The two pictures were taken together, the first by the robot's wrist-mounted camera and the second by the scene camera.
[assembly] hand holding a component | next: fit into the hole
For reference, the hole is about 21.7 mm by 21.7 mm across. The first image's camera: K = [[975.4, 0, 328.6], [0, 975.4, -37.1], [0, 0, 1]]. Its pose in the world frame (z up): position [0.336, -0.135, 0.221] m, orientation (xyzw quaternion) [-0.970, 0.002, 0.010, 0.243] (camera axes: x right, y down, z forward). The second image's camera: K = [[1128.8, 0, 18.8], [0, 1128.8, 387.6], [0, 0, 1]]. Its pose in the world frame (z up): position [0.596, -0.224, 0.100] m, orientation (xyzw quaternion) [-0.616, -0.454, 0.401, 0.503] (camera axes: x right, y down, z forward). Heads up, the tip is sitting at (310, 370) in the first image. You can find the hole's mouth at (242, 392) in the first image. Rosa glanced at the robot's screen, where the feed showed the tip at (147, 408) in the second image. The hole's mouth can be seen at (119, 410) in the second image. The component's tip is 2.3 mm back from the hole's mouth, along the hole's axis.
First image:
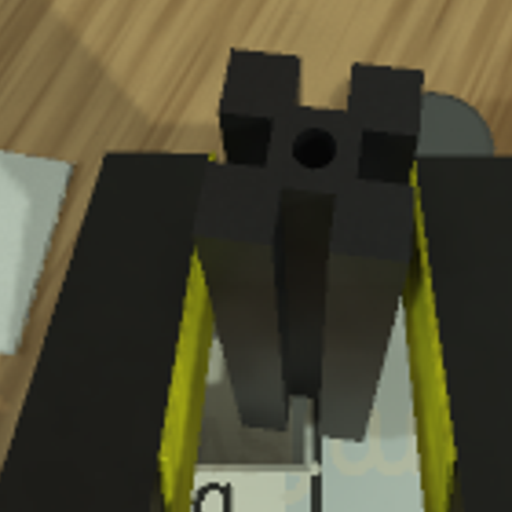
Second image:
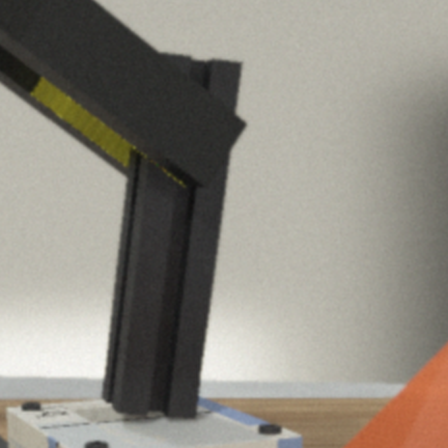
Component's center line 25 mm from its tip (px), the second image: (159, 312)
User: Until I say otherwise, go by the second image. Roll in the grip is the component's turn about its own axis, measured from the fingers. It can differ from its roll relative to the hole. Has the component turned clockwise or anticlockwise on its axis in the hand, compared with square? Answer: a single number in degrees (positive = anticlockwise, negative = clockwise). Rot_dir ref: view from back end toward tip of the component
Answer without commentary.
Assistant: -6.9
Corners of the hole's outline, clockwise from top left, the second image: (68, 406), (142, 400), (173, 414), (94, 421)
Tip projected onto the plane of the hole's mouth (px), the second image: (147, 417)
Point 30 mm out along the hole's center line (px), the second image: (116, 298)
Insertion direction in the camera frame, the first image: [0.02, 0.47, 0.88]
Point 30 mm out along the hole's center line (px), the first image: (221, 374)
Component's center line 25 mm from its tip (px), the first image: (311, 328)
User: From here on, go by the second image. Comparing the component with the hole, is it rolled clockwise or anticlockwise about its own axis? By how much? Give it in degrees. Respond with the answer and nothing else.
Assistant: Clockwise, 6.9°
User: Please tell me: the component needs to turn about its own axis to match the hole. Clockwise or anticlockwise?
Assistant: Anticlockwise
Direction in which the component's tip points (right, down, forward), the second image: [-0.10, 0.98, 0.17]
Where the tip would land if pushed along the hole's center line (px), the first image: (311, 371)
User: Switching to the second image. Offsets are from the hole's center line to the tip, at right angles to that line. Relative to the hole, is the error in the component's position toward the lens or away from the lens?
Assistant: Toward the lens
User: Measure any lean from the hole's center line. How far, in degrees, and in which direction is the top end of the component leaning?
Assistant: 8.0° to the right
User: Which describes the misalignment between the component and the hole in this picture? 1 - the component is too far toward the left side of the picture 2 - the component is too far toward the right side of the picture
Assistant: 2
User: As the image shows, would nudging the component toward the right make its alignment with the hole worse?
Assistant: Yes
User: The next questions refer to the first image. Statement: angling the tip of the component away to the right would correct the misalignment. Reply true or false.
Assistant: true
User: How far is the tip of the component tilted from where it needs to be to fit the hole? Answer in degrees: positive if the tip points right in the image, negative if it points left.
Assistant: -2.3°
